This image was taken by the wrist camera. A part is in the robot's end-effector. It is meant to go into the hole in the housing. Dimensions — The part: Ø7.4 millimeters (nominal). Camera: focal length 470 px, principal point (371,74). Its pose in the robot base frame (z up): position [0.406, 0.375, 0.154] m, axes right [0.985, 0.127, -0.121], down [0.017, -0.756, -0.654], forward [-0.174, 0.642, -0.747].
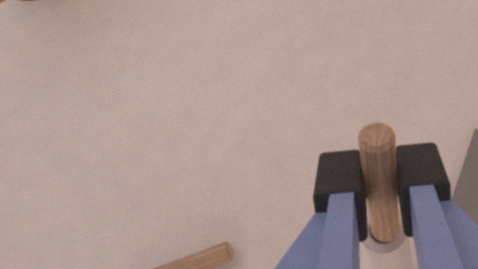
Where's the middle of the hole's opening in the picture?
(382,228)
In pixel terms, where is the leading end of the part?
(385,229)
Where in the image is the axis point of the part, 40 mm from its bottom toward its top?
(377,146)
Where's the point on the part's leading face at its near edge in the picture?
(387,239)
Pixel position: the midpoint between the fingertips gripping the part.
(379,171)
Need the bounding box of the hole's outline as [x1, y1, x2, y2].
[368, 215, 396, 242]
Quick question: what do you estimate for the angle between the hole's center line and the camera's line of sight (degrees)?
23.7°
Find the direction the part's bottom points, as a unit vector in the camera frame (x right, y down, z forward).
[0.06, 0.67, 0.74]
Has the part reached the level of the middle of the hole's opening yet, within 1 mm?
Yes
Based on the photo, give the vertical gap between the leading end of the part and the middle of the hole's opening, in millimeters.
1 mm
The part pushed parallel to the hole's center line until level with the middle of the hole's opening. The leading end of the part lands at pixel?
(385,230)
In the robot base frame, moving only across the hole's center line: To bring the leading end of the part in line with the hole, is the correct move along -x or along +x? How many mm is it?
-x, 1 mm
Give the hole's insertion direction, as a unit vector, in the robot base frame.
[0.00, 0.00, -1.00]
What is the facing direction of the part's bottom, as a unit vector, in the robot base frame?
[-0.06, -0.02, -1.00]
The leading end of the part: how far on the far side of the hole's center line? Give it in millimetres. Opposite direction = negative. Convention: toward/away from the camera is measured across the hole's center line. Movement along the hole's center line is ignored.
-1
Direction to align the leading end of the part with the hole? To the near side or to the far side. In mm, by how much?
Far side, 1 mm
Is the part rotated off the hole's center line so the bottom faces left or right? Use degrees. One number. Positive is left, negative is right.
3.5
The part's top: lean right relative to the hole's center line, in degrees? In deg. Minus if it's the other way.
3.5
